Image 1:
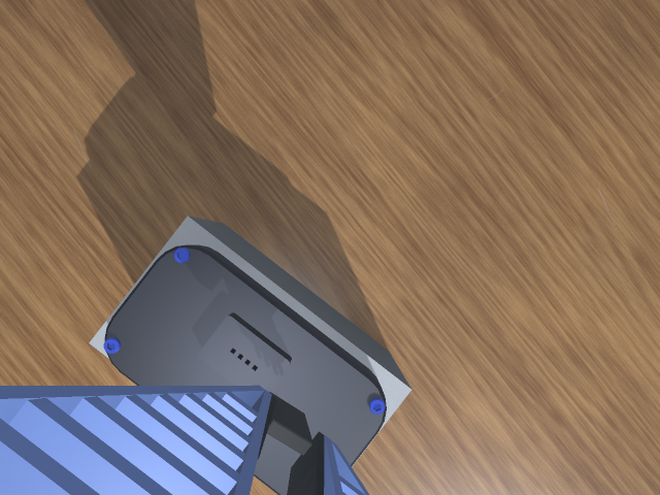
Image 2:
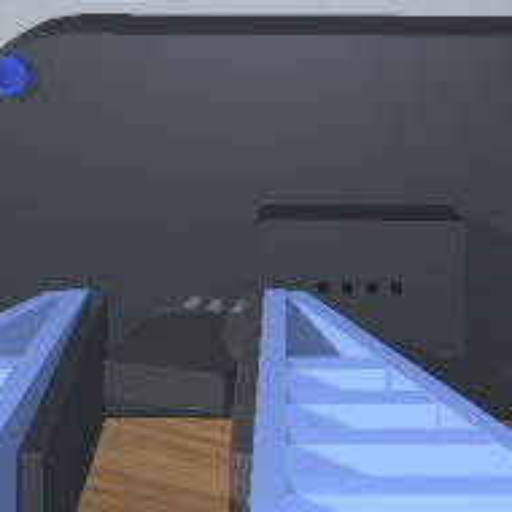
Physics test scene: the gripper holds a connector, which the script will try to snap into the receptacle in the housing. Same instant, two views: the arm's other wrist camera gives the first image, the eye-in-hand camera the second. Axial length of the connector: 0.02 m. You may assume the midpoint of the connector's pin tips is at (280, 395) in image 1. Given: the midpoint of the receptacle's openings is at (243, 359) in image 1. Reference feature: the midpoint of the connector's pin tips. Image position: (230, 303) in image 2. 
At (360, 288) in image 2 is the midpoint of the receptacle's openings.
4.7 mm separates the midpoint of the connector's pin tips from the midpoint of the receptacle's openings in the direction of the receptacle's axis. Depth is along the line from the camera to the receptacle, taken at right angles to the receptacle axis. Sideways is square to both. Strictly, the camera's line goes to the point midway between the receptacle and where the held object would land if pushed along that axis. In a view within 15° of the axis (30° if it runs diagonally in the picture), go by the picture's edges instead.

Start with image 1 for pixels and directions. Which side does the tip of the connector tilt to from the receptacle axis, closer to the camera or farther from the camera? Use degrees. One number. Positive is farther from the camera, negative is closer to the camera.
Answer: -3
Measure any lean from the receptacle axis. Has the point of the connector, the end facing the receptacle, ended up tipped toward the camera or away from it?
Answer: Toward the camera
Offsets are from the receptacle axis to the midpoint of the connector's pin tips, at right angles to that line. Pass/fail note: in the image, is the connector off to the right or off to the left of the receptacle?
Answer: Off to the right
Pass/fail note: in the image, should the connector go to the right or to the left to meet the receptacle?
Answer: To the left
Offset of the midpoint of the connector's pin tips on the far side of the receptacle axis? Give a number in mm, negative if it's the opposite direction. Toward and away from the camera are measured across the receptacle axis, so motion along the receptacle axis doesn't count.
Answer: 3.0
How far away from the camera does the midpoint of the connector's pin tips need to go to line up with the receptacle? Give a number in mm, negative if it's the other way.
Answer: -3.0
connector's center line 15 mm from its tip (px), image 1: (286, 426)
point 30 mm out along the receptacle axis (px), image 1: (217, 396)
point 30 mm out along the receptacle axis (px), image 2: (384, 426)
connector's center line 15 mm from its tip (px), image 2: (181, 364)
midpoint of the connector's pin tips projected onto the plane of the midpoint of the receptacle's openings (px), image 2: (232, 286)
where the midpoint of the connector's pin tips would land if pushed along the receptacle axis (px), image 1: (282, 389)
